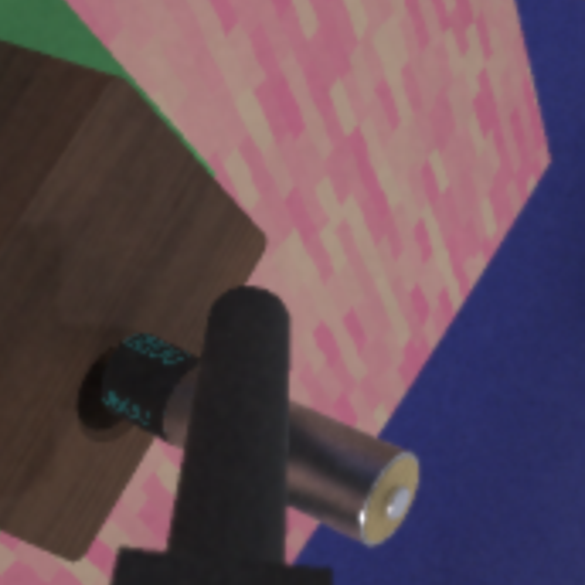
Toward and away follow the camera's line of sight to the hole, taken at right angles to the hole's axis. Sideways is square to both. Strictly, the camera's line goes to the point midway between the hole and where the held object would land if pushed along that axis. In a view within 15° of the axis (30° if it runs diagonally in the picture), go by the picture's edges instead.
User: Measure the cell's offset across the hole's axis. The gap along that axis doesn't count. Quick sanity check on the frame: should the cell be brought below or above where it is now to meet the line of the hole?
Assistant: Below
